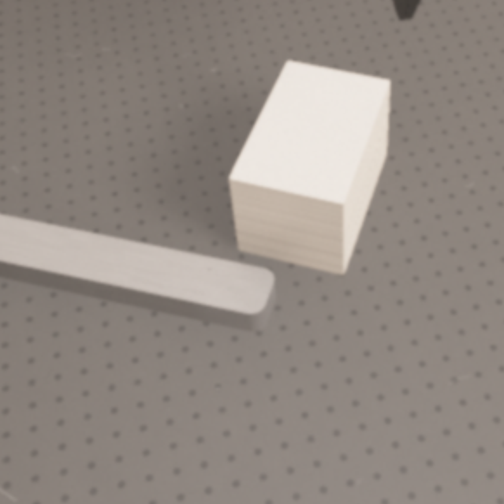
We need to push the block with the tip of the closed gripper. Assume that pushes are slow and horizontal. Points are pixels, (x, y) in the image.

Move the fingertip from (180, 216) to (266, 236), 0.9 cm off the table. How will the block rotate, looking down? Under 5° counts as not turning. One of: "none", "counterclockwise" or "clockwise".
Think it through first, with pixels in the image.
In the image, it goes mostly right.
The center of mass is at (314, 165). Projected to the push's height, it's at (315, 186).
The push's line passes below the center of mass.
Pushing right, below the center of mass, turns it counterclockwise.
Answer: counterclockwise
